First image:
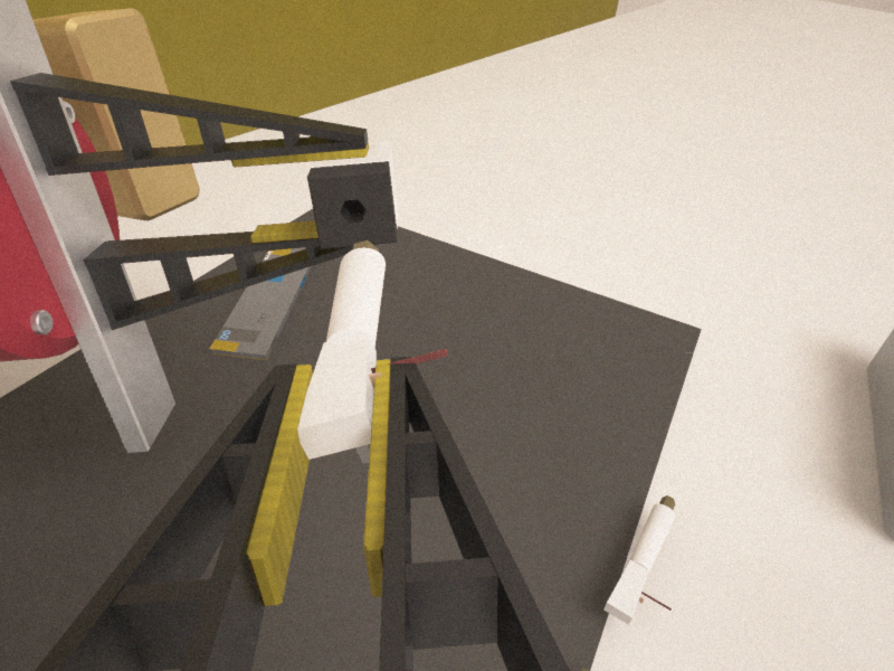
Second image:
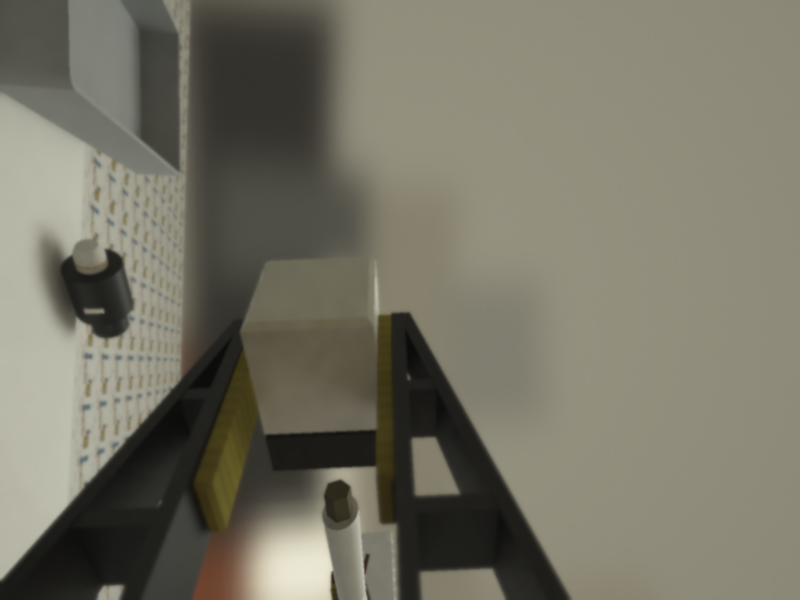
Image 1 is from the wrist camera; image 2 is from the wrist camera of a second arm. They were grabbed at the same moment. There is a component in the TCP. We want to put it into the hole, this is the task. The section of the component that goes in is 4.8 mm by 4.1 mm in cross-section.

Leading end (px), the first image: (364, 252)
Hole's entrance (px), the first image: (353, 211)
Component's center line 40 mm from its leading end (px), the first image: (343, 391)
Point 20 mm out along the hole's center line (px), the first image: (344, 252)
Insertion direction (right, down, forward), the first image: [-0.06, -0.51, 0.86]
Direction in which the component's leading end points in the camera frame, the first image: [-0.05, -0.51, 0.86]
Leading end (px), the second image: (337, 489)
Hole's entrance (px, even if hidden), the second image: (333, 427)
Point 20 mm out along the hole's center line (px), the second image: (345, 513)
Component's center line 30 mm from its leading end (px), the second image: (351, 589)
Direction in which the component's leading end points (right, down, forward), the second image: [-0.03, -0.84, -0.54]
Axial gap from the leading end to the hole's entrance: 18 mm
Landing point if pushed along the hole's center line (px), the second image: (326, 413)
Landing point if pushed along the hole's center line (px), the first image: (369, 216)
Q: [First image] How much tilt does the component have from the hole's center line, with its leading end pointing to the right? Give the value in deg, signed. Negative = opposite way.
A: 0
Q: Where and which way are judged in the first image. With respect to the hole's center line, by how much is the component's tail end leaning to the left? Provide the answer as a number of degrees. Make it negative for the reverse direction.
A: 0
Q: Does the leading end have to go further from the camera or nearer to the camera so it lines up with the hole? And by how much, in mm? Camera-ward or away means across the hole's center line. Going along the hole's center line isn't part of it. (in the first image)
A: 0 mm
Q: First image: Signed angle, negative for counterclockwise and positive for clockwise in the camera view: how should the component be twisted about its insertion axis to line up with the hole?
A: 12°
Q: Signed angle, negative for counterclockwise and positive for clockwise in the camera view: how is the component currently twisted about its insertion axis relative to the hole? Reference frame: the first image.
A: -12°
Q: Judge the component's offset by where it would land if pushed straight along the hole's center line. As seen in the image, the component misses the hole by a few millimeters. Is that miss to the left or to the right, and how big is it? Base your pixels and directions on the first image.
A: To the right, 3 mm
